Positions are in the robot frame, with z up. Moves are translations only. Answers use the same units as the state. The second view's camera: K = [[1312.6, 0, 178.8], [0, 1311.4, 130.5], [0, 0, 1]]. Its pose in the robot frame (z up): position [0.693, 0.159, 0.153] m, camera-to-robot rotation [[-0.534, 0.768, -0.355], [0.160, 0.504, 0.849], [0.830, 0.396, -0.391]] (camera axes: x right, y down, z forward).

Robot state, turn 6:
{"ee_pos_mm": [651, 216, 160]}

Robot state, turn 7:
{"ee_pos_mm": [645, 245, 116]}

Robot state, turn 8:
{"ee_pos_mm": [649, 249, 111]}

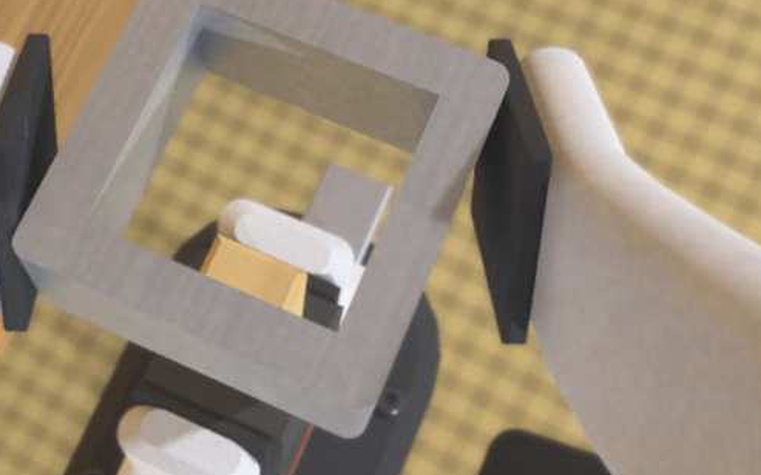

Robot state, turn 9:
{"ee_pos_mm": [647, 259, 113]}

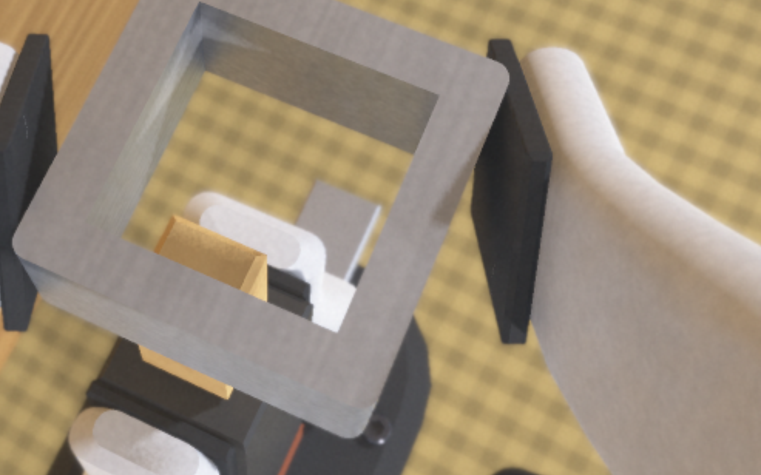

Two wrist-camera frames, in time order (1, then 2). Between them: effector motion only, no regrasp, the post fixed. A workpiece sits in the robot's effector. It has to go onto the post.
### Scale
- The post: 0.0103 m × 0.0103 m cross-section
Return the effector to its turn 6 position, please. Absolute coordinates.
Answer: [651, 216, 160]
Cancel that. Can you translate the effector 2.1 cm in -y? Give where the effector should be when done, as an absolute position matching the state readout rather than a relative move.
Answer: [647, 238, 113]
